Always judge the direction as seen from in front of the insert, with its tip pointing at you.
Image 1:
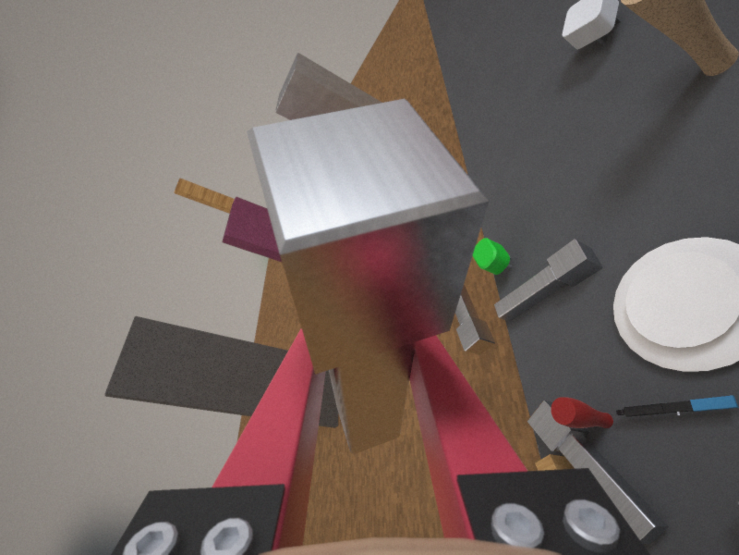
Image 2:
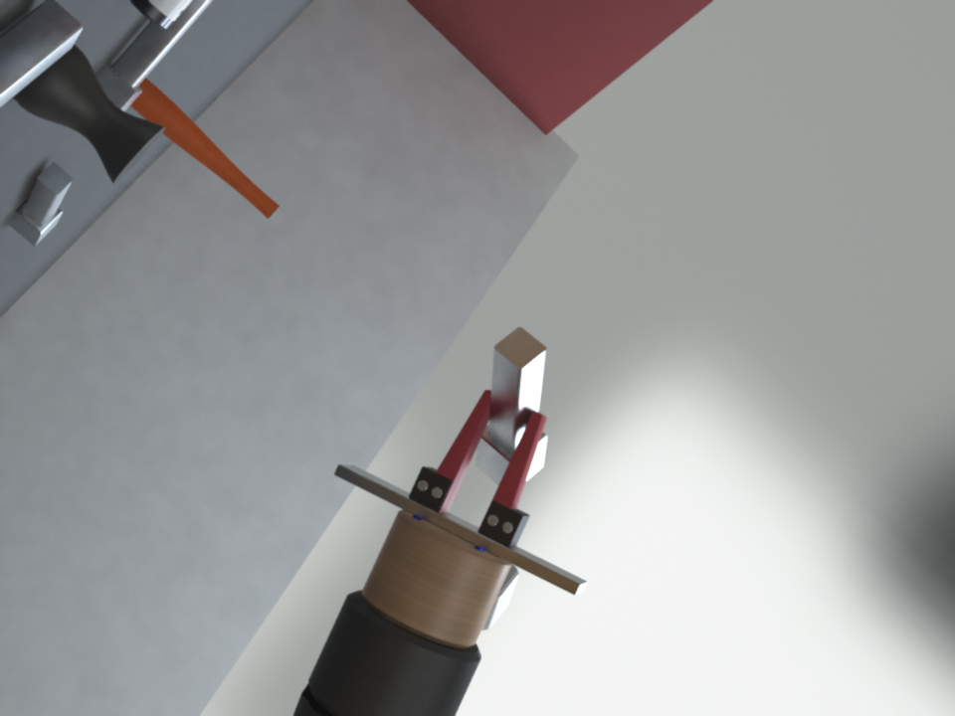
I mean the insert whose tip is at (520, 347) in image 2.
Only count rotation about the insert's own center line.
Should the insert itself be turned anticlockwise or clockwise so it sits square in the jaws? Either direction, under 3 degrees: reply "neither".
Anticlockwise
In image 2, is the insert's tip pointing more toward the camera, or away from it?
Toward
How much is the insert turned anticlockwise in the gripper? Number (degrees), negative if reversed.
-17
